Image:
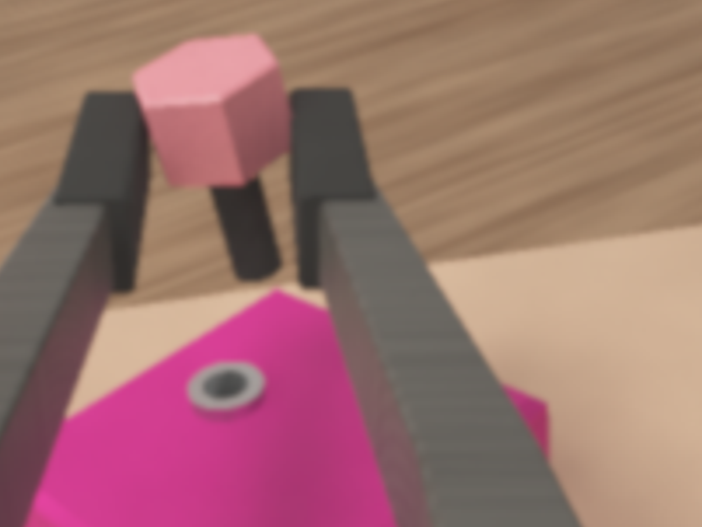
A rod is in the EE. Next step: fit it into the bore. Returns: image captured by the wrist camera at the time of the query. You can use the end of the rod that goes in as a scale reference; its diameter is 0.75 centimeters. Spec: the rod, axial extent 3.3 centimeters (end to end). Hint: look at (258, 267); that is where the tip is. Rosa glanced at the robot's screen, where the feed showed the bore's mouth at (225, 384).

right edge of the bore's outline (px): (249, 380)
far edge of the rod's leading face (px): (255, 253)
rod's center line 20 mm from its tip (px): (225, 151)
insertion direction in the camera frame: [0.14, 0.91, 0.40]
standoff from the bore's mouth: 24.8 mm
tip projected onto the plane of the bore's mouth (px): (279, 405)
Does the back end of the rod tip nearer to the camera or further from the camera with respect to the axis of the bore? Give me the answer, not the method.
nearer
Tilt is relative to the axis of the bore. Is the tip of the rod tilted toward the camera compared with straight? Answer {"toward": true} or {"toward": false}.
{"toward": false}
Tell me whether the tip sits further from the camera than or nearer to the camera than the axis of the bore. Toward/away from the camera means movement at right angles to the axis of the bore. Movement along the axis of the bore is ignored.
nearer
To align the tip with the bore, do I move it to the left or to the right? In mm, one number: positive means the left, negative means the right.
7.8
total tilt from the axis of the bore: 7.7°
